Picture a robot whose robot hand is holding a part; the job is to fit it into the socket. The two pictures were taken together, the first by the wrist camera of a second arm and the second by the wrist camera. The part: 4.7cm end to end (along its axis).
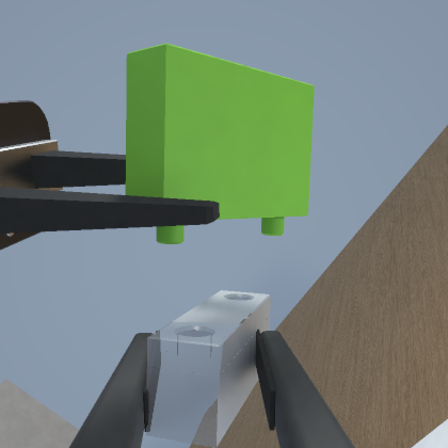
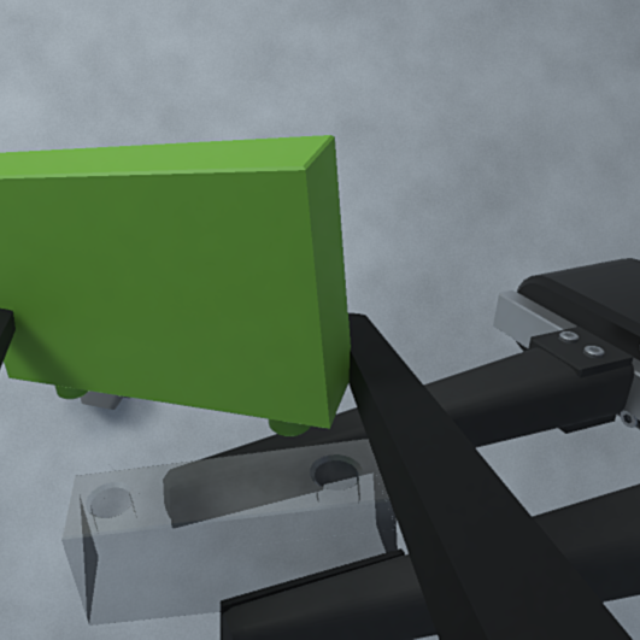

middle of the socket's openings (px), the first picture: (219, 311)
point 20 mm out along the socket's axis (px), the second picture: (205, 401)
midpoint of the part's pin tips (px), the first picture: (226, 238)
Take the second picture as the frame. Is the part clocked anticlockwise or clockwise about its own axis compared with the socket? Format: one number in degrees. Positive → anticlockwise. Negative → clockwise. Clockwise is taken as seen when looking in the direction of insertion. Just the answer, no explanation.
-26
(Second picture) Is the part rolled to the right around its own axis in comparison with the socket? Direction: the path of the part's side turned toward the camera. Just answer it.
no
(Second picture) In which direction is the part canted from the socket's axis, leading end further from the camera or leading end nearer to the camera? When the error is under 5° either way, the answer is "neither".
neither
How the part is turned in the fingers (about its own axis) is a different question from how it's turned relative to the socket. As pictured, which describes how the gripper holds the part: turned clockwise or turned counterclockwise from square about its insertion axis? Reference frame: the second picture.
It's held turned clockwise from square.
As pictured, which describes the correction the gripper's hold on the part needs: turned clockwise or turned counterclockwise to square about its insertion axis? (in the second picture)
It needs to be turned counterclockwise.
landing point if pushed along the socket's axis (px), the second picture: (191, 490)
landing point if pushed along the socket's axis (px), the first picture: (224, 307)
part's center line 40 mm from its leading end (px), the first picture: (230, 95)
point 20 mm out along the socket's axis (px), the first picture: (222, 240)
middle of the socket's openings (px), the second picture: (221, 485)
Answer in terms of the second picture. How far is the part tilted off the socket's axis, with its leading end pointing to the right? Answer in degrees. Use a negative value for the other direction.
0
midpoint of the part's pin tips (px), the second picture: (173, 406)
